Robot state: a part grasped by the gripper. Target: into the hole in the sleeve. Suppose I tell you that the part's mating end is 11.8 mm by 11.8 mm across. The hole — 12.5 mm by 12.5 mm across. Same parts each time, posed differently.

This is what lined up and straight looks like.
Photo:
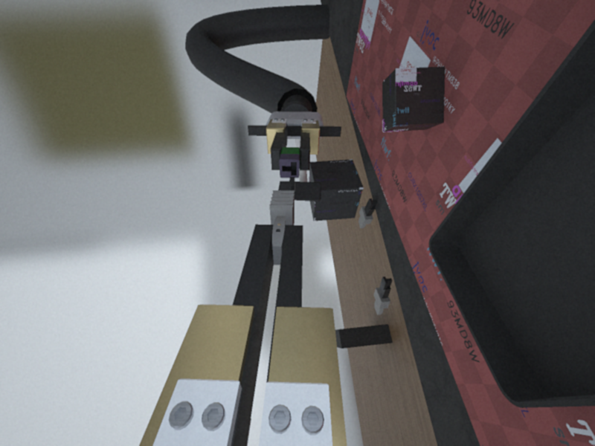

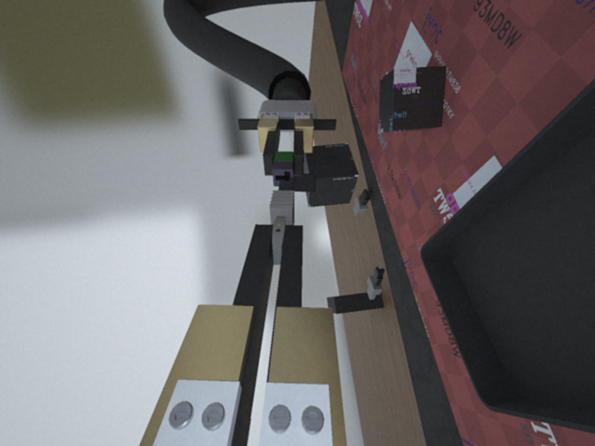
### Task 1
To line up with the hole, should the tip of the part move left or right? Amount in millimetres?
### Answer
left, 4.1 mm
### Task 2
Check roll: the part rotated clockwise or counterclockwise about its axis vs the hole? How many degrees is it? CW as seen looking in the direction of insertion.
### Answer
0 degrees
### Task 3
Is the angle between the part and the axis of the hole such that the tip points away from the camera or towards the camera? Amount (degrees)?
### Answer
away, 7 degrees
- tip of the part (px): (287, 183)
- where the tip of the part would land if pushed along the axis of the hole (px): (288, 171)
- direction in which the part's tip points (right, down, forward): [0.03, -0.59, 0.81]
